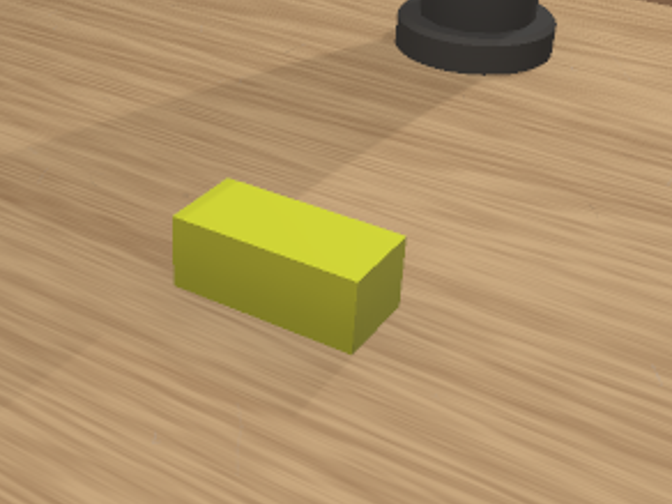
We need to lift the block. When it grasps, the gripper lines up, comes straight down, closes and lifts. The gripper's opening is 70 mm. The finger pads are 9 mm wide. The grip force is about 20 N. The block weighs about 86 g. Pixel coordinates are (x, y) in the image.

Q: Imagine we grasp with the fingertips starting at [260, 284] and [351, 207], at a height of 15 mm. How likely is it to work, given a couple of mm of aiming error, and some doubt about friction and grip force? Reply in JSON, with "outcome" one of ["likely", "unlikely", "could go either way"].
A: {"outcome": "could go either way"}
